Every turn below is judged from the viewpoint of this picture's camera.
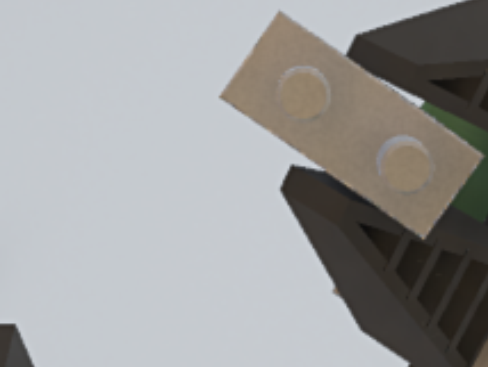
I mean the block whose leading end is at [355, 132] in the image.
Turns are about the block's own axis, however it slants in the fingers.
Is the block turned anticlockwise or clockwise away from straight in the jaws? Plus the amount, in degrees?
clockwise, 9°
